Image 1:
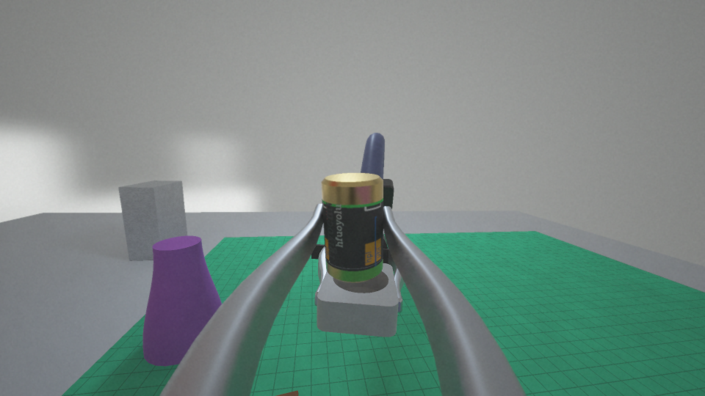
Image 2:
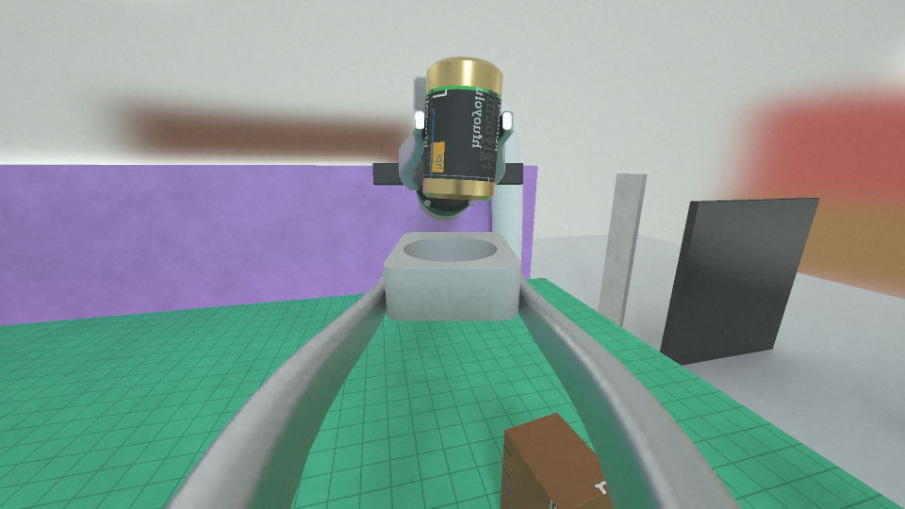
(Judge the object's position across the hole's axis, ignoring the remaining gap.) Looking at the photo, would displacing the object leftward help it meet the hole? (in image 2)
Yes
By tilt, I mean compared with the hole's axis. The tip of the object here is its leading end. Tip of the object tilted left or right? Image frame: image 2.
Left
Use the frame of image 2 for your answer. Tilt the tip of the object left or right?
Right
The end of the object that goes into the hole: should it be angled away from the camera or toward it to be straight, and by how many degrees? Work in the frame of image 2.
Away from the camera, 5°
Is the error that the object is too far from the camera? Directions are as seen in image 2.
Yes
